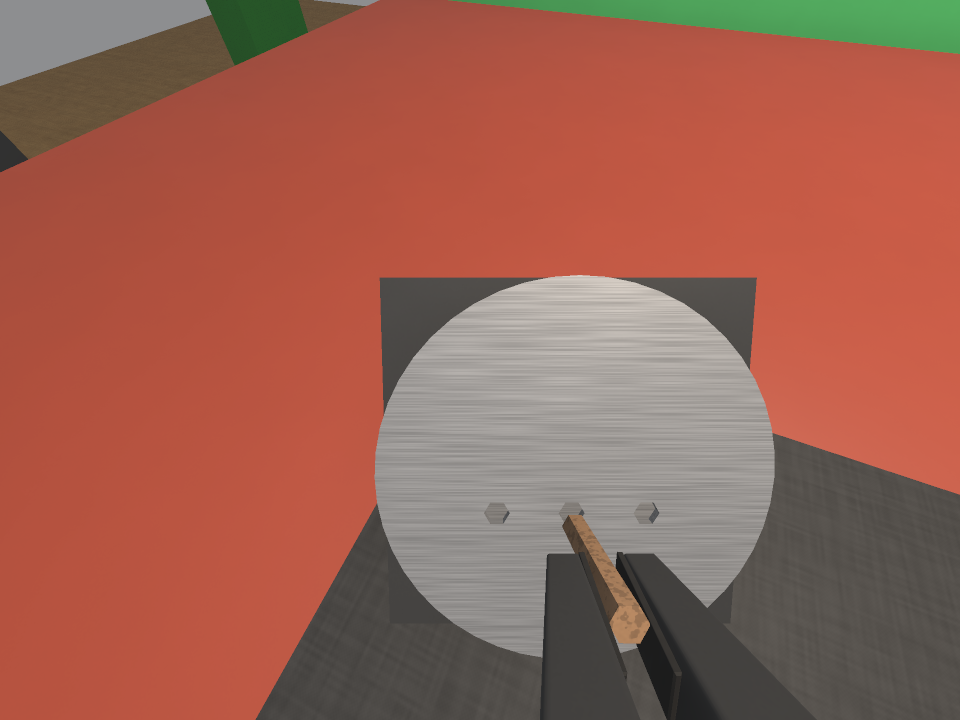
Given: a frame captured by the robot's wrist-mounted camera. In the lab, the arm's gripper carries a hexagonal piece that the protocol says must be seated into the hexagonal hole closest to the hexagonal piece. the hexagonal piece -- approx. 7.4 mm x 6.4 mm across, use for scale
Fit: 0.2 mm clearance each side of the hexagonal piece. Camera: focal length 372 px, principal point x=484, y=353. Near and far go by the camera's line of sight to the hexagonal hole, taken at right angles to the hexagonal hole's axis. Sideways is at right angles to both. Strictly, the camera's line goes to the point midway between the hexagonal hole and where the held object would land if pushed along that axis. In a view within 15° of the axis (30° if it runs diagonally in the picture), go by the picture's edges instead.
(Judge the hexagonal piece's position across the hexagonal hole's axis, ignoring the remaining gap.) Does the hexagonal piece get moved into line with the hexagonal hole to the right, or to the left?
right
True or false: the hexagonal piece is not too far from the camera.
False
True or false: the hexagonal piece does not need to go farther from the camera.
True
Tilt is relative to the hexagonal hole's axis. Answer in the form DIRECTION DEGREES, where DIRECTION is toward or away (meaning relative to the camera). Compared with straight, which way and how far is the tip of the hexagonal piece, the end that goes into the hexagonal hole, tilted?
away 7
